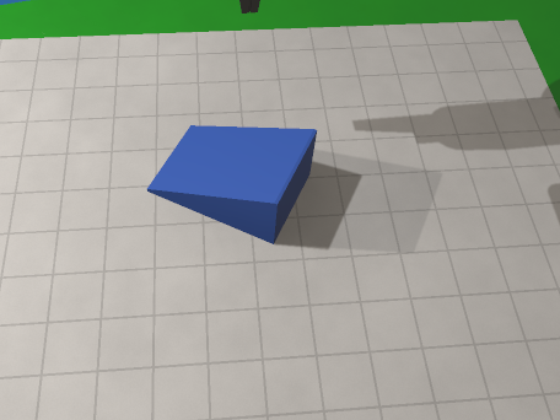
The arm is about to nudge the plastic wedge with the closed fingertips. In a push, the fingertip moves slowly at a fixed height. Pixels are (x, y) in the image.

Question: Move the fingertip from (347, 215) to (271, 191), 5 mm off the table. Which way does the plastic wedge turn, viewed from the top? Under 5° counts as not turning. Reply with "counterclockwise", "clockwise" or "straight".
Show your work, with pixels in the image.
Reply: In the image, it goes mostly left.
The center of mass is at (248, 176). Projected to the push's height, it's at (247, 185).
The push's line passes through the center of mass.
Pushing left, through the center of mass, slides it with almost no turn.
Answer: straight
